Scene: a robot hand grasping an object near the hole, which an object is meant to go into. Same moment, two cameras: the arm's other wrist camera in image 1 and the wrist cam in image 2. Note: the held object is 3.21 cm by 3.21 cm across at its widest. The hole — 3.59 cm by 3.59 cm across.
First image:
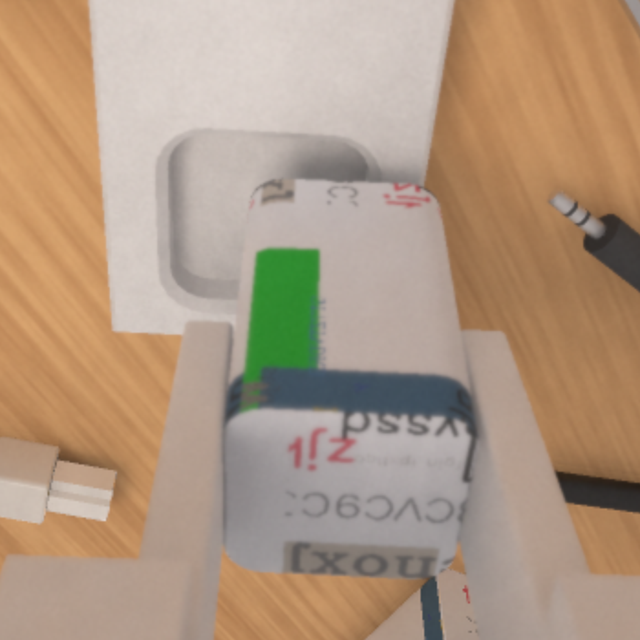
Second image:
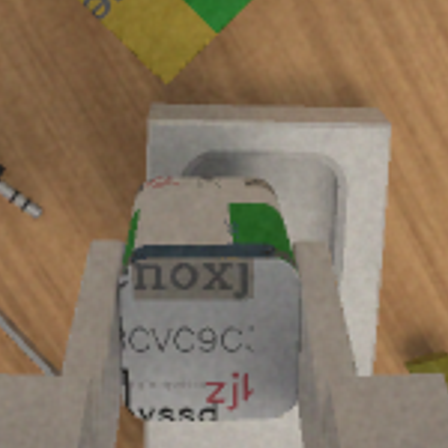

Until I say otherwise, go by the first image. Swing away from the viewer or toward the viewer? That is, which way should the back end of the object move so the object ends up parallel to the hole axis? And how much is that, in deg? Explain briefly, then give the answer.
Leading end at [340, 259]
50 mm back along its center line: [343, 472]
If it were straight, that would be at [349, 470]
The difference has a component of 1.8 px away from the viewer
At about 5.08 px/mm, that's 1.8 / 5.08 = 0.4 mm
Its back end leans asin(0.4 / 50) = 0° that way
=> 0°

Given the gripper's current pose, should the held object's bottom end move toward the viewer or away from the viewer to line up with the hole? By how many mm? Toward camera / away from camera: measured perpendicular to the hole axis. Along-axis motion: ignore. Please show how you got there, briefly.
The first image: leading end at [340, 259], hole at [265, 230]
The second image: leading end at [205, 244], hole at [261, 232]
Let g be the gap along the axis, d the offset away from the first image's camera, and s the offset to the right in the first image
s ≈ 13.3 mm
In the first image it looks 4.3 mm out along the axis: 0.55 g + 0.83 d - 0.06 s = 4.3
In the second image it looks 0.7 mm out along the axis: 0.32 g - 0.94 d - 0.13 s = 0.7
Solving: g = 8.7 mm, d = 0.4 mm
=> 0.4 mm toward

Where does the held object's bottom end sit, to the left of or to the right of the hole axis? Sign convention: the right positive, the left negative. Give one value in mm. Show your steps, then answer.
Leading end at [340, 259], hole at [265, 230]
Gap along the axis ≈ 8.7 mm
Pushed straight in, it lands at [339, 232]
Its miss has a component of 73.2 px to the right
Scale that way ≈ 5.48 px/mm
Offset = 73.2 / 5.48 = 13.4 mm
=> 13.4

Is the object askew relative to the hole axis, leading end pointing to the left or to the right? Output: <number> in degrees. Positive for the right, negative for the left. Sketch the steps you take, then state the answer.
Leading end at [340, 259]
50 mm back along its center line: [343, 472]
If it were straight, that would be at [349, 470]
The difference has a component of 5.3 px to the left
At about 7.38 px/mm, that's 5.3 / 7.38 = 0.7 mm
Its back end leans asin(0.7 / 50) = 1° that way, so its leading end points to the right
=> 1

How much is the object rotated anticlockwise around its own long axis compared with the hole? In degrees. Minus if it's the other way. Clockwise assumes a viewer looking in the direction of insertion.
1

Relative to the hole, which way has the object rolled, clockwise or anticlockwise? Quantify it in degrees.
1° anticlockwise
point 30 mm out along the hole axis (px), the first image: [259, 334]
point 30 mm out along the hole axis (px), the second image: [269, 277]
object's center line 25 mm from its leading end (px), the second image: [207, 283]
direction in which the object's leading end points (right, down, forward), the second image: [-0.02, -0.15, 0.99]
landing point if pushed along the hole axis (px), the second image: [205, 233]

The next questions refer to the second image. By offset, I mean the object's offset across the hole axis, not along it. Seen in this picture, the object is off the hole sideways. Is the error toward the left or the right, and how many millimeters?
Toward the left, 13.3 mm

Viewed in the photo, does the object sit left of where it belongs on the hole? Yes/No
Yes
